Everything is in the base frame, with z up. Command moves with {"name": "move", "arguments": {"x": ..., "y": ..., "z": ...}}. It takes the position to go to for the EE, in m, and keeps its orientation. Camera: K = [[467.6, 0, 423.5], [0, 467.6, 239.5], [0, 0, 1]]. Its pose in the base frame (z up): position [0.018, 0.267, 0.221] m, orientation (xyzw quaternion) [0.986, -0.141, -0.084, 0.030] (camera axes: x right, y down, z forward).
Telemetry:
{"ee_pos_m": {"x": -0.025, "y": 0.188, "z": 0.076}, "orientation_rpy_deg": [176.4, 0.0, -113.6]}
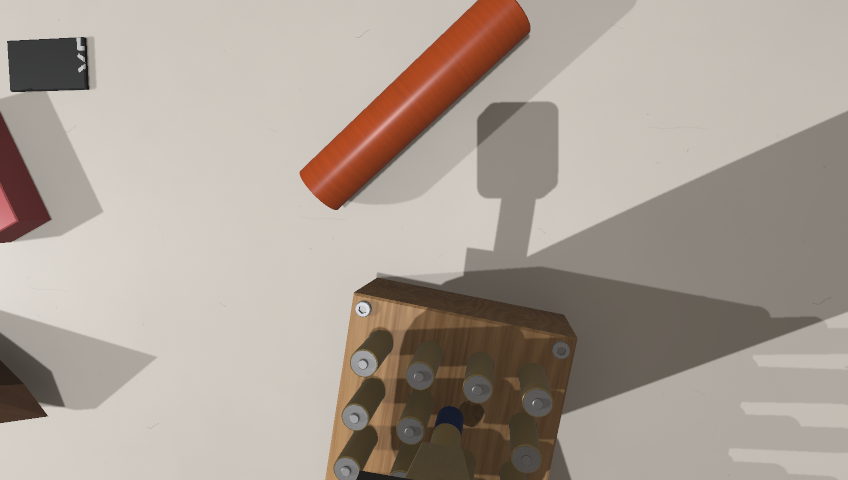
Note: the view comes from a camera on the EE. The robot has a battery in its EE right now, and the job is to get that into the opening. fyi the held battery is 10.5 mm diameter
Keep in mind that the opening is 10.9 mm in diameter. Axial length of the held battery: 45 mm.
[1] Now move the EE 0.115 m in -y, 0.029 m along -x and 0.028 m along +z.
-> {"name": "move", "arguments": {"x": -0.054, "y": 0.073, "z": 0.104}}
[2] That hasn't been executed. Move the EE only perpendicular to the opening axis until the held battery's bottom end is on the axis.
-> {"name": "move", "arguments": {"x": -0.018, "y": 0.185, "z": 0.076}}
